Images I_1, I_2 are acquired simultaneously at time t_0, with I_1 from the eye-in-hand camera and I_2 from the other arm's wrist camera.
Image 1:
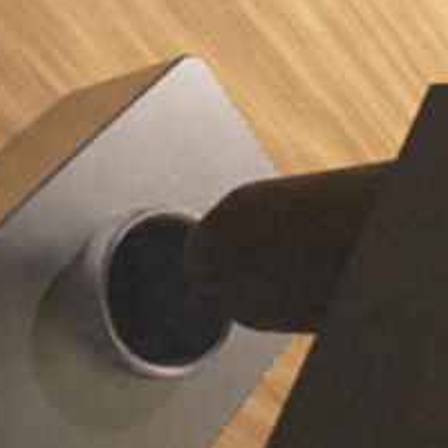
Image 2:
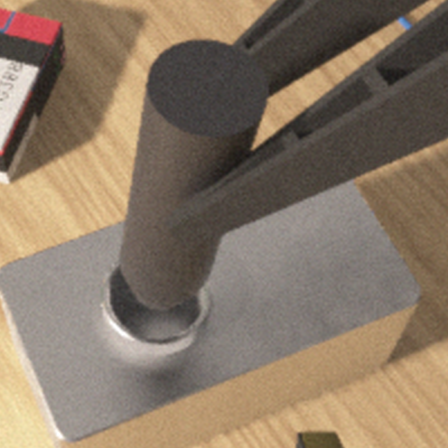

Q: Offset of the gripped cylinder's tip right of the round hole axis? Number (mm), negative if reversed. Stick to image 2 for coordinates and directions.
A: 0.6
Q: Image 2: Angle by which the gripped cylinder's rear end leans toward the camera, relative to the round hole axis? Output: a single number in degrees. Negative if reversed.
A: 1
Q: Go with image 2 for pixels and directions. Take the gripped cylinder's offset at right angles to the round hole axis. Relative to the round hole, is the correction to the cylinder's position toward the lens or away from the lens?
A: Away from the lens
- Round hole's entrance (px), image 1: (173, 293)
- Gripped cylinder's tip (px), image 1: (218, 258)
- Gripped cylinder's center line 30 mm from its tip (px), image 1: (339, 252)
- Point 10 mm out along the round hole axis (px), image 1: (209, 292)
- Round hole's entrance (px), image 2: (157, 293)
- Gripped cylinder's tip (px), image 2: (159, 285)
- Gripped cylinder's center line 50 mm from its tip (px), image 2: (185, 178)
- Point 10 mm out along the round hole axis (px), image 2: (157, 276)
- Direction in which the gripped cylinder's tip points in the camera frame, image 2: [-0.07, 0.47, 0.88]
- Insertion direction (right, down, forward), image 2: [0.03, 0.49, 0.87]
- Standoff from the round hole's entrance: 15.8 mm
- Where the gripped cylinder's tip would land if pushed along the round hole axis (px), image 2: (158, 313)
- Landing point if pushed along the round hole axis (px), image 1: (161, 261)
